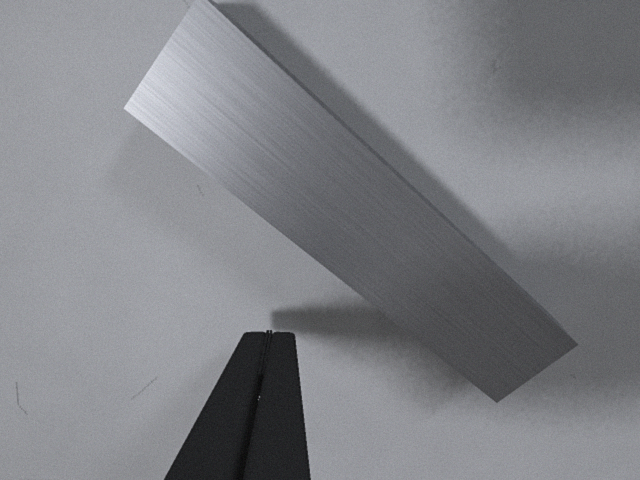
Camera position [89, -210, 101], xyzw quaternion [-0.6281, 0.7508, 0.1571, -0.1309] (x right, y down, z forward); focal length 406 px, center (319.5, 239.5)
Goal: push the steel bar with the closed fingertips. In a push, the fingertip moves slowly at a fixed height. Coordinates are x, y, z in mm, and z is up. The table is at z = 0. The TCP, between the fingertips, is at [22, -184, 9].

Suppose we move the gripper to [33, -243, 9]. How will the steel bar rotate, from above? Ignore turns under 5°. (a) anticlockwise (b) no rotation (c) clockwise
a
